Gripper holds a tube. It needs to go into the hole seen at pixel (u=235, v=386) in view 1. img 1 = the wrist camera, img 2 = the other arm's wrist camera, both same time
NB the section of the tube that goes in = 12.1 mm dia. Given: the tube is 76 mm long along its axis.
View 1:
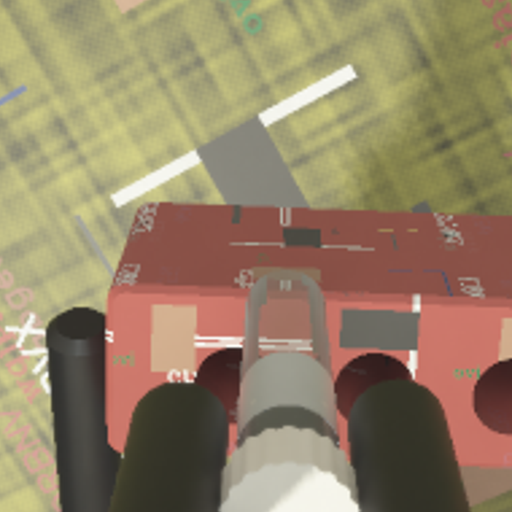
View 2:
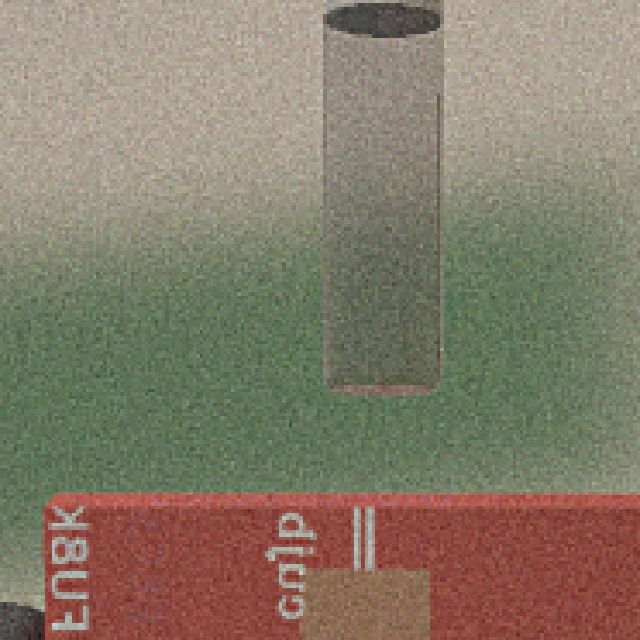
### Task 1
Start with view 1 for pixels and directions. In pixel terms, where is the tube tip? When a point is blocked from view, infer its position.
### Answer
(285, 306)
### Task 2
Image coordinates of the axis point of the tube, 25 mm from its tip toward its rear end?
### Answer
(286, 363)
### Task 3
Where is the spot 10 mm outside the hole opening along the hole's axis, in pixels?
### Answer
(233, 408)
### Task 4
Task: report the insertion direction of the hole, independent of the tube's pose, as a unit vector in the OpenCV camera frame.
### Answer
[0.01, -0.40, 0.92]
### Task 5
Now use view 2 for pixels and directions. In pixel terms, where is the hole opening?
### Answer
(292, 500)
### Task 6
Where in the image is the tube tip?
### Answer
(382, 390)
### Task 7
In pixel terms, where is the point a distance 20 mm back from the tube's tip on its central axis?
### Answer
(382, 193)
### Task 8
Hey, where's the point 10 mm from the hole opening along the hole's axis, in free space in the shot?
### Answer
(292, 392)
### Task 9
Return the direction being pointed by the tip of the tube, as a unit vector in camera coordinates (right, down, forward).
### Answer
[0.00, 1.00, 0.03]
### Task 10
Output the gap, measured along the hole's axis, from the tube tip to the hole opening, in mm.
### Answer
12.0
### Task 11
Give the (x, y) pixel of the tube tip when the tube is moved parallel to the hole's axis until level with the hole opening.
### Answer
(382, 507)
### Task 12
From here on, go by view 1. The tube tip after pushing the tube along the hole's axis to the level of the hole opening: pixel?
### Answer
(285, 283)
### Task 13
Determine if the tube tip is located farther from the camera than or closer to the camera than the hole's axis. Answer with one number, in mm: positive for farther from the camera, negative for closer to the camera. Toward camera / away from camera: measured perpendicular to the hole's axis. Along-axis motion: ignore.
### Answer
-17.7
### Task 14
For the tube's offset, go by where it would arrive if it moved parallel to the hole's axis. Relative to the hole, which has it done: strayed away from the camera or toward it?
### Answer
toward
